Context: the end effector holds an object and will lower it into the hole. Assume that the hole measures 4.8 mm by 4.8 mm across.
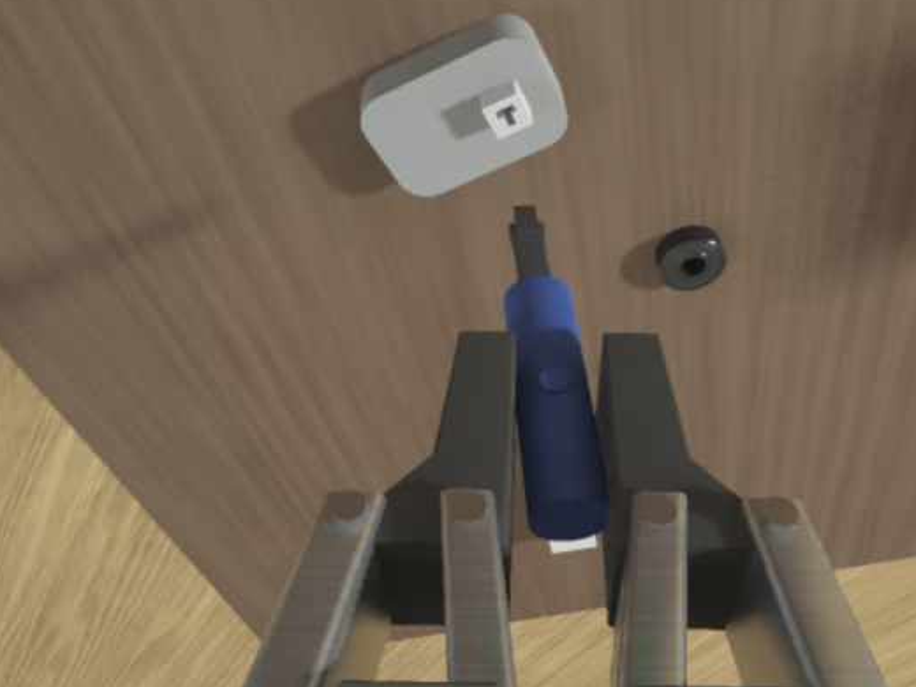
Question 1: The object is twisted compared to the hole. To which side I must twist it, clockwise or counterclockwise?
Counterclockwise
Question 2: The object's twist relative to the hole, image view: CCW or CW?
CW
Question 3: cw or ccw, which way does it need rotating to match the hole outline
ccw
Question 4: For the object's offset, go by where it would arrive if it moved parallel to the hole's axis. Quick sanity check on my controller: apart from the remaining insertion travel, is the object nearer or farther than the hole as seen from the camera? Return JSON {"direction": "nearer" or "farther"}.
{"direction": "farther"}
